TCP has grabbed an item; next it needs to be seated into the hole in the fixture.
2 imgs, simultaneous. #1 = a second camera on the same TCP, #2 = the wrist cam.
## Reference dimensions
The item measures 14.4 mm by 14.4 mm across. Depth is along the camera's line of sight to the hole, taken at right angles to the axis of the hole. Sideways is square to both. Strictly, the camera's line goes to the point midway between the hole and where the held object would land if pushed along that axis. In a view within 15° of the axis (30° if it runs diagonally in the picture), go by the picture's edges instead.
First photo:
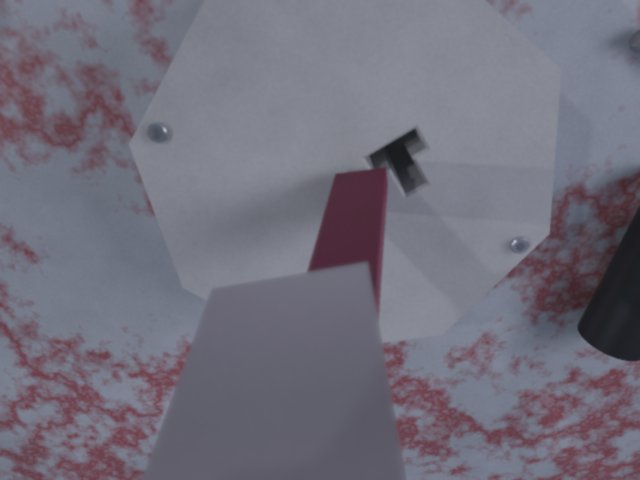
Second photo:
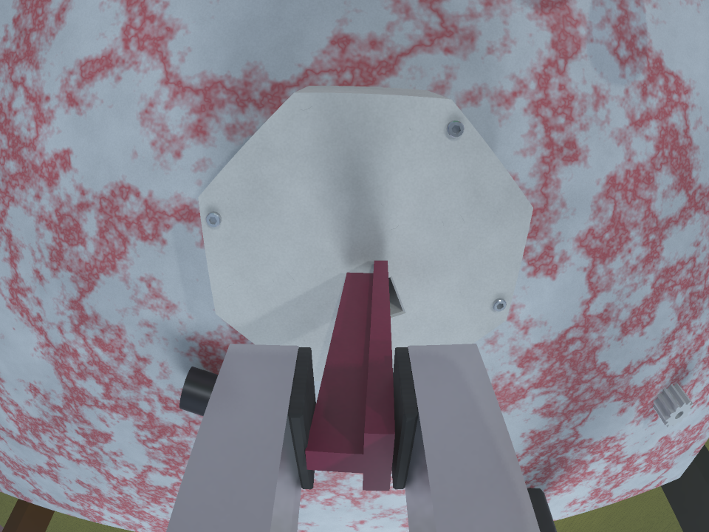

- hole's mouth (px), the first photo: (403, 167)
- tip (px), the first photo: (364, 192)
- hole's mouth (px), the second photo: (376, 302)
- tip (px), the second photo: (366, 279)
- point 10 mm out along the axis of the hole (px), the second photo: (377, 317)
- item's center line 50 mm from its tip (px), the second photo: (360, 351)
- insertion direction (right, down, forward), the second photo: [0.00, -0.47, 0.88]
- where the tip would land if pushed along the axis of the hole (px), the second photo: (366, 273)
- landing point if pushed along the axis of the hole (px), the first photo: (363, 188)

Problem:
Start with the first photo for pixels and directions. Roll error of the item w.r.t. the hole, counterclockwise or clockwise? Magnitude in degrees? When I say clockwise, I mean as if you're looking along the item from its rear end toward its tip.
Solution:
clockwise, 21°

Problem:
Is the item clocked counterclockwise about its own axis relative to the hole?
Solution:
no

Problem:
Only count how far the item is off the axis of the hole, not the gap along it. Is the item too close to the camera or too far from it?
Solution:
Too far

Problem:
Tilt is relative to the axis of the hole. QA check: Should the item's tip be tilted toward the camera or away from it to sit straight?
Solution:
The tip should be tilted 2° away from the camera.

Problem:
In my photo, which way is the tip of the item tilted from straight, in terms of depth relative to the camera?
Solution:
Toward the camera

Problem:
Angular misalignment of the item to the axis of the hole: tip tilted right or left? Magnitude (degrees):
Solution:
right, 10°

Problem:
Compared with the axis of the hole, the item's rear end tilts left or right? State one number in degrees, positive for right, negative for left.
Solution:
-10

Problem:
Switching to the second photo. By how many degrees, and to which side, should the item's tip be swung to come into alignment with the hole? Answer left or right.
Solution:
3 degrees, left

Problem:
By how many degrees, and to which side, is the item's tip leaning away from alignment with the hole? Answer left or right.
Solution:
3 degrees, right

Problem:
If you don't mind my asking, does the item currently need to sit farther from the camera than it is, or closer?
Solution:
farther

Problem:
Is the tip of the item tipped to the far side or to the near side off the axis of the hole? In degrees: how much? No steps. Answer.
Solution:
far side, 10°

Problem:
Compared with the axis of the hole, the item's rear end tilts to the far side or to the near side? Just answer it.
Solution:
near side

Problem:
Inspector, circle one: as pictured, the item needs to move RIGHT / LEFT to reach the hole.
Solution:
Right
